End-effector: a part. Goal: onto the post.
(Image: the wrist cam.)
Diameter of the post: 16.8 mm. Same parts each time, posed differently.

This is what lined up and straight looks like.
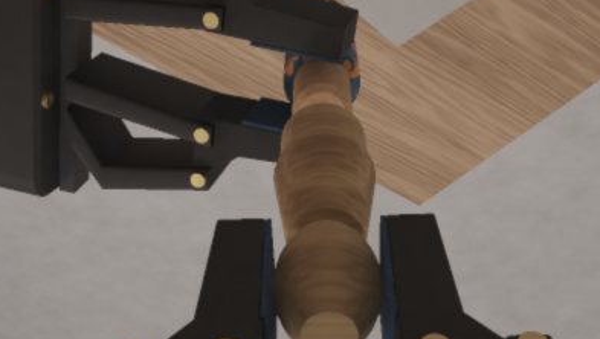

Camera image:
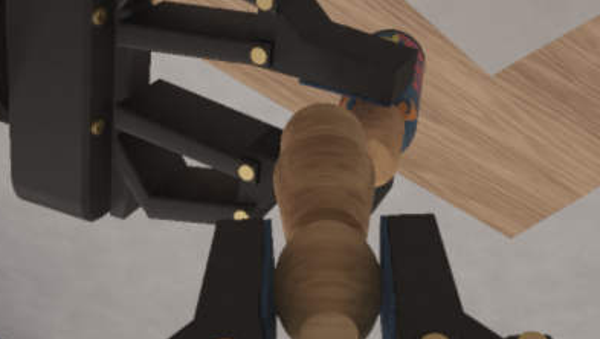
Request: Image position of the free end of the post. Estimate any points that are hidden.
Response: (366, 161)

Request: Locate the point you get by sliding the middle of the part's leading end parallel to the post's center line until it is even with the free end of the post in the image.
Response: (324, 139)

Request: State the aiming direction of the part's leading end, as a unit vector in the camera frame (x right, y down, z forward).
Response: [-0.01, -0.47, 0.88]

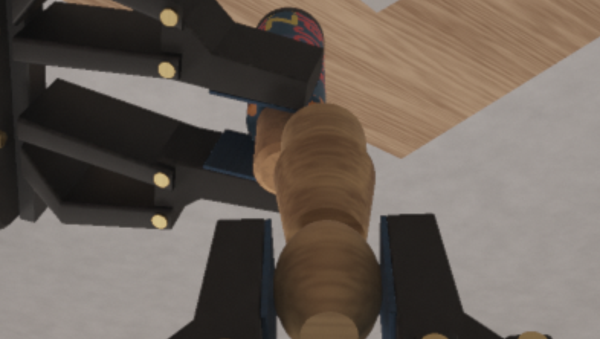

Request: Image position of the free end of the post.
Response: (284, 172)

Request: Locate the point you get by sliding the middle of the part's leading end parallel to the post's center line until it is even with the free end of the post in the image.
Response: (323, 138)

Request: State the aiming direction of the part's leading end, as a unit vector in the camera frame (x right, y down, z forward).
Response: [-0.01, -0.47, 0.88]

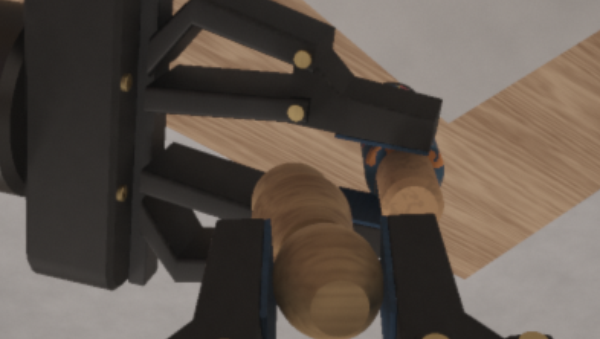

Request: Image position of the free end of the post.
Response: (413, 209)

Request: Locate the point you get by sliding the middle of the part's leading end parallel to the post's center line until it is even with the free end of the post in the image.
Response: (293, 198)

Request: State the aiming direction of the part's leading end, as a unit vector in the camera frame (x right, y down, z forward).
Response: [-0.12, -0.24, 0.96]

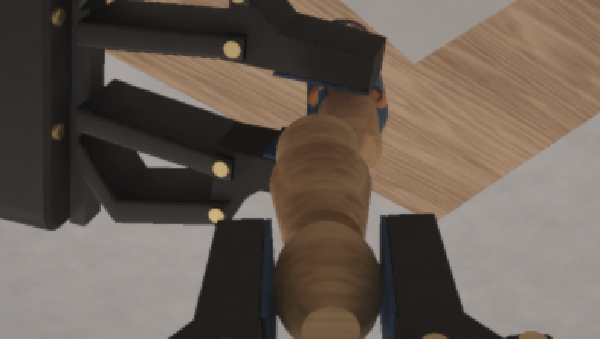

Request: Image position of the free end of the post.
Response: (350, 150)

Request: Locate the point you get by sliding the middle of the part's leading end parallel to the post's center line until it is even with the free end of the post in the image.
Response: (318, 150)

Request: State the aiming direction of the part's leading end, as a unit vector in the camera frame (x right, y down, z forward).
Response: [-0.02, -0.43, 0.90]

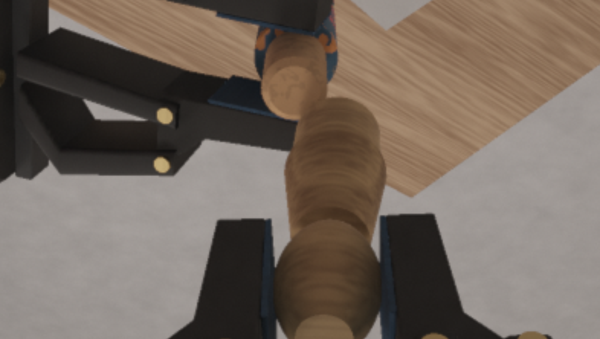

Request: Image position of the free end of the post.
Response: (294, 91)

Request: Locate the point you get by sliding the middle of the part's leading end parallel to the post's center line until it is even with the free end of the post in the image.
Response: (337, 133)

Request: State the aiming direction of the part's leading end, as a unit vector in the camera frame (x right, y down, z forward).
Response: [0.04, -0.49, 0.87]

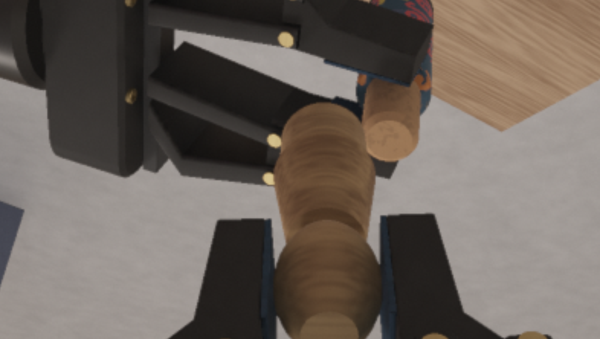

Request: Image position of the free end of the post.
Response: (389, 140)

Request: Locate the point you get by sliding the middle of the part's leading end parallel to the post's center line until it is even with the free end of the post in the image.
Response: (332, 94)

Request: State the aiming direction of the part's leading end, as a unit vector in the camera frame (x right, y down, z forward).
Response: [-0.01, -0.47, 0.88]

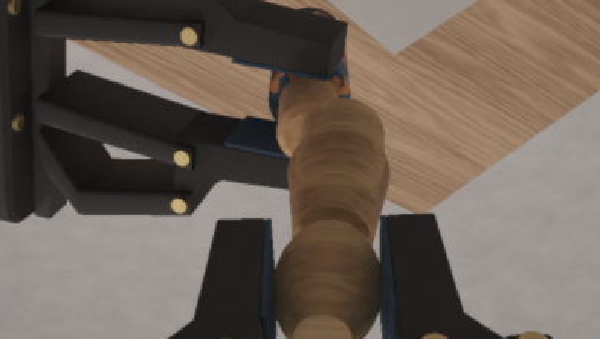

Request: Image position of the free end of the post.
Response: (309, 136)

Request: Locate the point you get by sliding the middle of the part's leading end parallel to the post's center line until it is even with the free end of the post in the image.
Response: (342, 135)

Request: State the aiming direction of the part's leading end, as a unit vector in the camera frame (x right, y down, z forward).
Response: [0.06, -0.49, 0.87]
